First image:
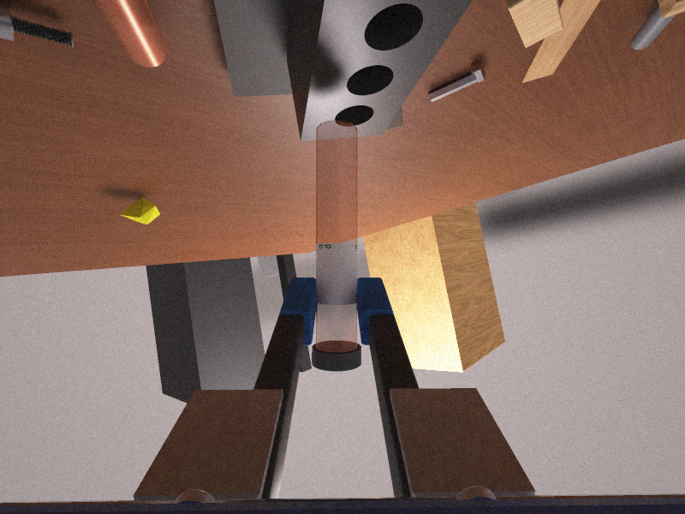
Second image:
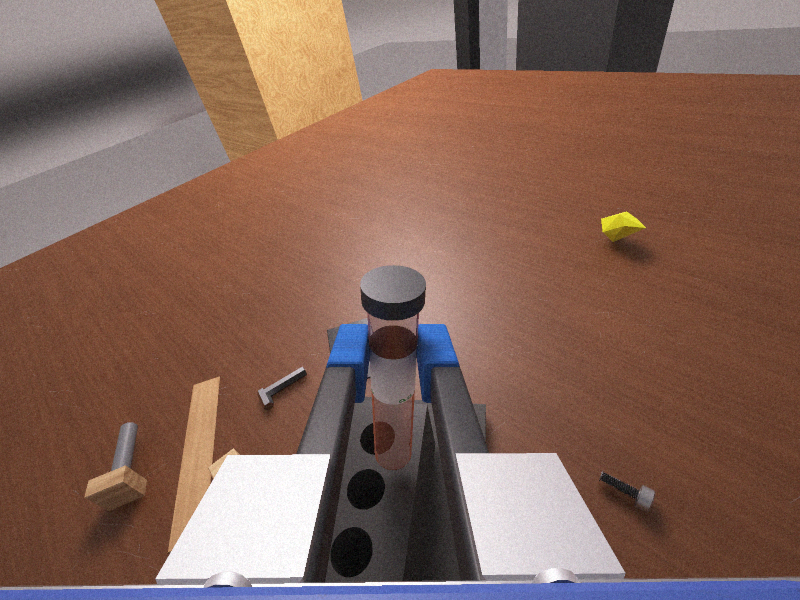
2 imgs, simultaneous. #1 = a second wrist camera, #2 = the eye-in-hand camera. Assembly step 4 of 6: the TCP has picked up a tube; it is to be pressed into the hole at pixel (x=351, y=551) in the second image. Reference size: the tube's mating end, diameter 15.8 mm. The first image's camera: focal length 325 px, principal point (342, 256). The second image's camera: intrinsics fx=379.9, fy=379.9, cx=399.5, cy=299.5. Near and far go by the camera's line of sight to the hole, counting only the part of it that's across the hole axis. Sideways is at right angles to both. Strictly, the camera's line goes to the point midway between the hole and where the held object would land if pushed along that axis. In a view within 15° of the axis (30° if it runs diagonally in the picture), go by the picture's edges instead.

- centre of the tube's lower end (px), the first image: (336, 127)
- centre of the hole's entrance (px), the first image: (393, 29)
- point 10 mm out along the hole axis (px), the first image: (399, 61)
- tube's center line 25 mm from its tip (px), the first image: (336, 192)
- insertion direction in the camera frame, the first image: [-0.17, -0.98, 0.08]
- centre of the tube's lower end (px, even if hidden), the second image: (393, 453)
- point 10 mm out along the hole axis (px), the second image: (344, 543)
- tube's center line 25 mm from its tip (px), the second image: (393, 419)
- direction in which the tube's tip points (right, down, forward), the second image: [-0.01, 0.79, 0.61]
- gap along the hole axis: 10.6 mm
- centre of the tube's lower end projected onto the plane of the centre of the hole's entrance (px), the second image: (397, 464)
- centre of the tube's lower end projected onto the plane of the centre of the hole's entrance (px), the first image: (332, 101)

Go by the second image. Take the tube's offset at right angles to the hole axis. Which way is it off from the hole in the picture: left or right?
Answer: Right

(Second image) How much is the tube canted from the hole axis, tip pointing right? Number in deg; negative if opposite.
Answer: -10.9

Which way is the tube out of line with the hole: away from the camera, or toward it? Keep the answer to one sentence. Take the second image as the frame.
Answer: It is out of line away from the camera.

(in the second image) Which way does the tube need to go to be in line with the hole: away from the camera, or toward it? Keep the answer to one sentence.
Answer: It needs to go toward the camera.
